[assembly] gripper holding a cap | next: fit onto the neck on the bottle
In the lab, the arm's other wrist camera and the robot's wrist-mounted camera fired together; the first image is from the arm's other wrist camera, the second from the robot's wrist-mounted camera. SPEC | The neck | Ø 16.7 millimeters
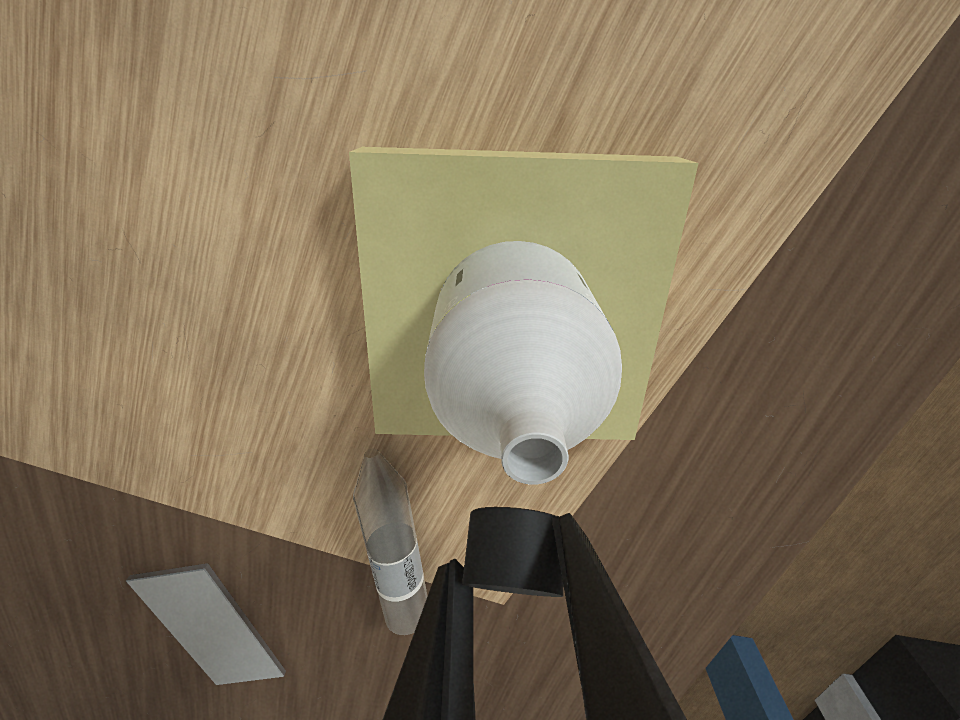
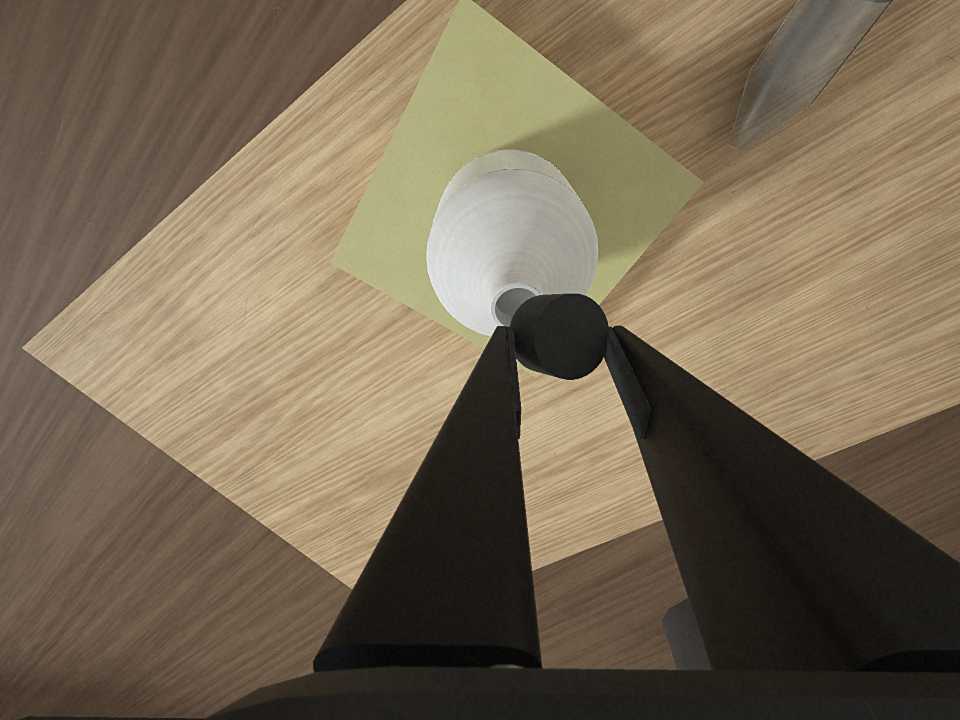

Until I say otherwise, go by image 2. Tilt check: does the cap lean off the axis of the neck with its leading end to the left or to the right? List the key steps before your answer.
Leading end at [543, 333]
10 mm back along its center line: [562, 335]
If it were straight, that would be at [547, 352]
The difference has a component of 17.7 px to the right
At about 4.0 px/mm, that's 17.7 / 4.0 = 4.4 mm
Its back end leans asin(4.4 / 10) = 26° that way, so its leading end points to the left
Answer: left

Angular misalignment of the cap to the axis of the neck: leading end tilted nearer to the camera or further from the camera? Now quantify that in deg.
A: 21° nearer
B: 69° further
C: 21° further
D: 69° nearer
C

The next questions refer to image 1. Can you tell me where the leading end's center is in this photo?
[517, 517]

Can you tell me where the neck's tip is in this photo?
[534, 460]

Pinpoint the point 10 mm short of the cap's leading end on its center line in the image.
[513, 565]

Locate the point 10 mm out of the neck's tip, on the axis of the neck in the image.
[539, 489]

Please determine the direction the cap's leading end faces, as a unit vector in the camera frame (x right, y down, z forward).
[0.11, -0.87, 0.48]

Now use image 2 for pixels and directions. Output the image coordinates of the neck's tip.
[517, 309]

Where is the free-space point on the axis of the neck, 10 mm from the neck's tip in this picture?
[519, 324]

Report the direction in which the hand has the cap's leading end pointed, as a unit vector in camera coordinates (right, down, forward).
[-0.36, -0.09, 0.93]

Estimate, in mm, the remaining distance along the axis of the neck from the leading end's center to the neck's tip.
15.2 mm

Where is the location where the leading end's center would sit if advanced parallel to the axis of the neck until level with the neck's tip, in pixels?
[538, 308]

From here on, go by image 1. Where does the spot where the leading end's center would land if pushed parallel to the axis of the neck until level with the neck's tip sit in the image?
[513, 470]
